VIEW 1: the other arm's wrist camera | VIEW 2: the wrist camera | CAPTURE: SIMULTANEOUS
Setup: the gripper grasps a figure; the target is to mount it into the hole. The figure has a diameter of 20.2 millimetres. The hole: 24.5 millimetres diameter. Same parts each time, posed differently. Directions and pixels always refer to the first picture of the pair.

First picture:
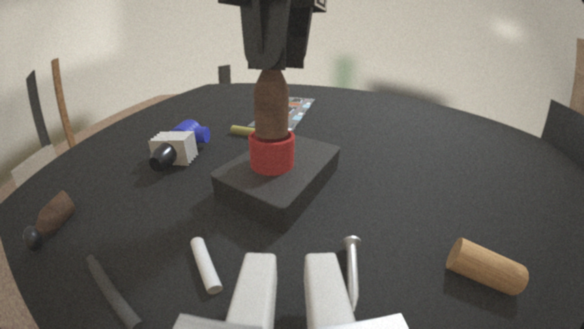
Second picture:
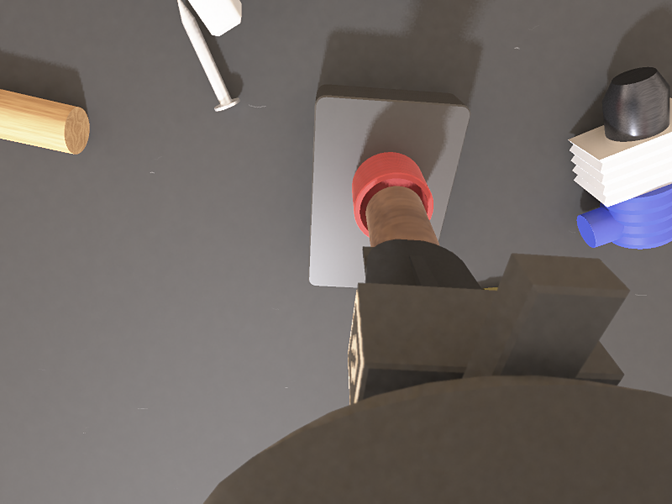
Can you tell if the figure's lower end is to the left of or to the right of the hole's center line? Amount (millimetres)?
0 mm
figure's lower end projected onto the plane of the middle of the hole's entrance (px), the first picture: [271, 134]

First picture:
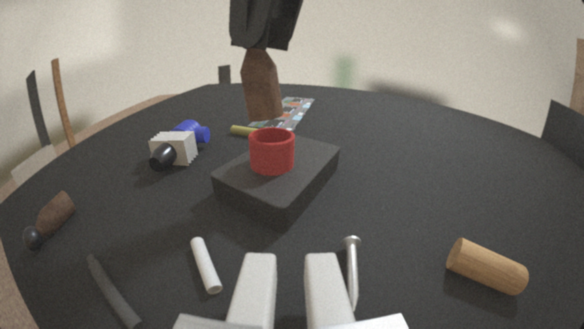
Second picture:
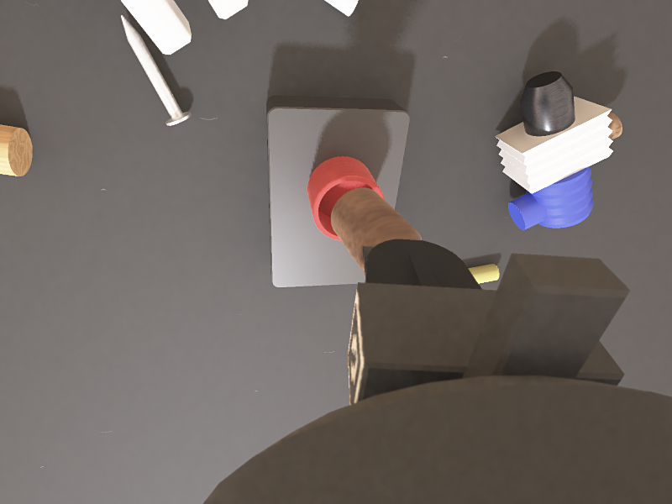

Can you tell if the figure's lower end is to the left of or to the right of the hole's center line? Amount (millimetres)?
left, 3 mm
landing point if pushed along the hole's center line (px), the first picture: [266, 137]

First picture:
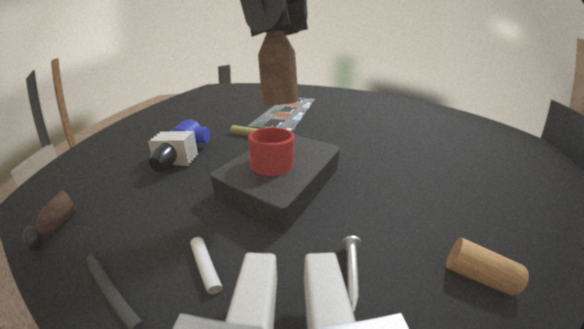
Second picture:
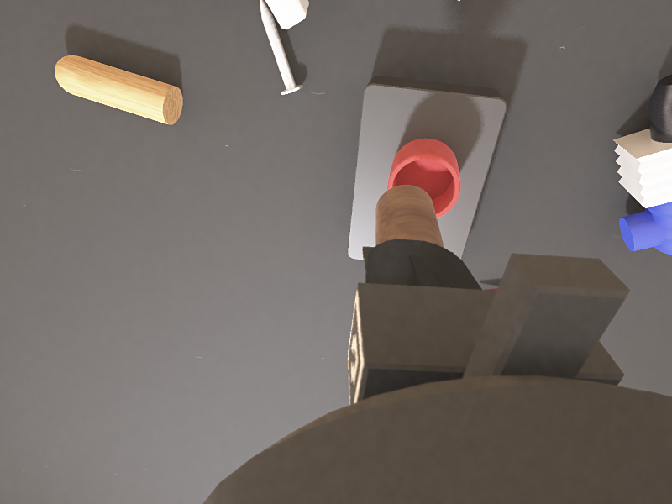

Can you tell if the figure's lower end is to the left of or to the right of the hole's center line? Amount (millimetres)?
right, 5 mm
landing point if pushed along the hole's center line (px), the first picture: [280, 137]

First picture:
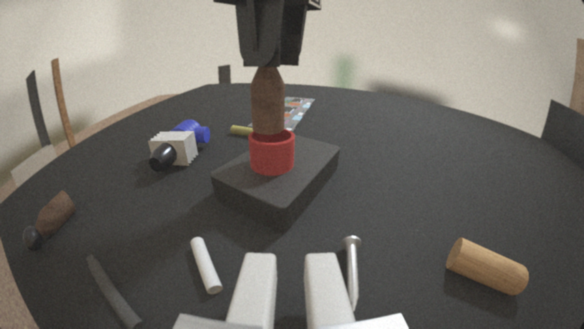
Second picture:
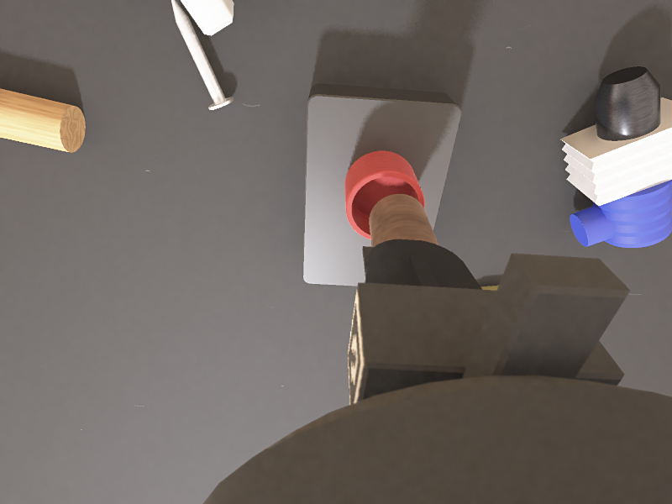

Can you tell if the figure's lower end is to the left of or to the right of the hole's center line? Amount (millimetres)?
left, 2 mm
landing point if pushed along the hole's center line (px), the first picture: [268, 132]

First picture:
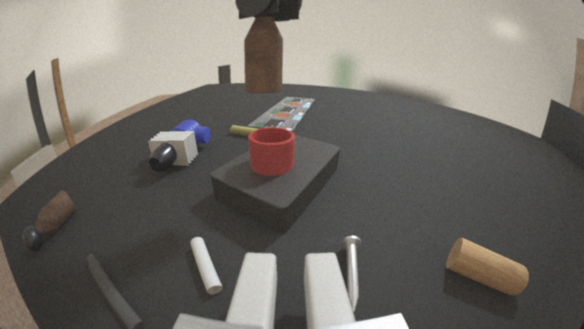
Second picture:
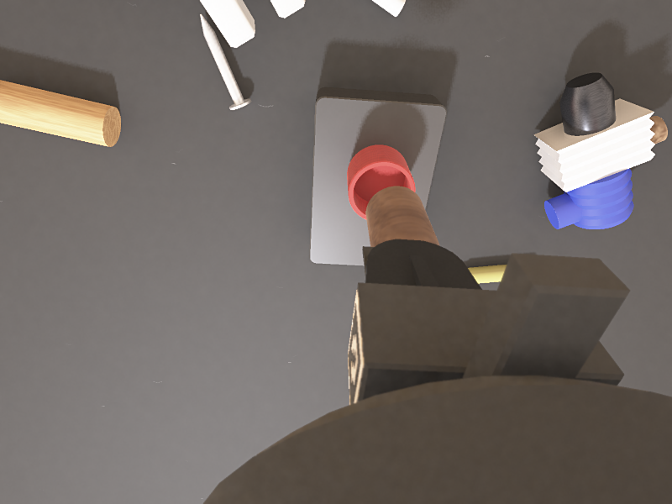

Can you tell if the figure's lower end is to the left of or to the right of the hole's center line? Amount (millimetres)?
left, 4 mm
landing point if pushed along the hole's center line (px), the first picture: [264, 137]
